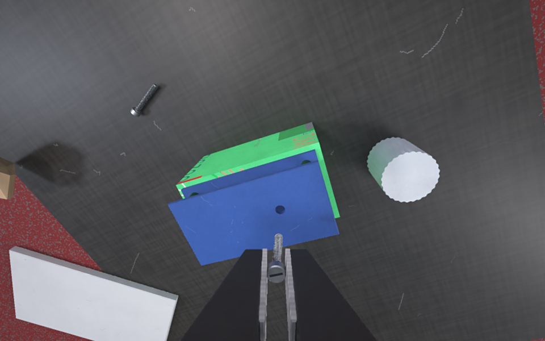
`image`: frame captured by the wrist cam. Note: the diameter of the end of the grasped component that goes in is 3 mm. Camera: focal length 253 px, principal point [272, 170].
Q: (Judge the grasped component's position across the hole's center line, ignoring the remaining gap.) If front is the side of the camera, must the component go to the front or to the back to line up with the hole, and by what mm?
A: To the front, 3.2 mm.
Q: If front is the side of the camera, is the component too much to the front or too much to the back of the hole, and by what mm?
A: Too much to the back, 3.2 mm.
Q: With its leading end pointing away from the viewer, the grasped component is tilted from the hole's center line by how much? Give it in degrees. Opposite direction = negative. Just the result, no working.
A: 10
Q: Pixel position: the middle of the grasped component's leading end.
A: [278, 237]
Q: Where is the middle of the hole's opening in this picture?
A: [280, 209]
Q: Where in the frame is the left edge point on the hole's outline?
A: [275, 209]
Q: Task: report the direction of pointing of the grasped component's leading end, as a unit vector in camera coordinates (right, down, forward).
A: [0.06, -0.21, 0.98]
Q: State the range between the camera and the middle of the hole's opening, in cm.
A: 10.8 cm
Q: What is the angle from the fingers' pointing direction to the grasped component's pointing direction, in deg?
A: 9°
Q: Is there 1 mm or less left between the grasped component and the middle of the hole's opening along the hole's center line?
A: No
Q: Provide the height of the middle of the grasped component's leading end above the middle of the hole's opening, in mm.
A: 14.2 mm
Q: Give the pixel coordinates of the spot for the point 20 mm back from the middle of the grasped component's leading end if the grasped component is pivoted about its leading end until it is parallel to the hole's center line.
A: [275, 278]
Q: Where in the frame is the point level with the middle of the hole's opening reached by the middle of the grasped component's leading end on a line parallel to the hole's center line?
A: [280, 216]
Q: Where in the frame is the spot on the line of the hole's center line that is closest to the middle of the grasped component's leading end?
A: [278, 229]
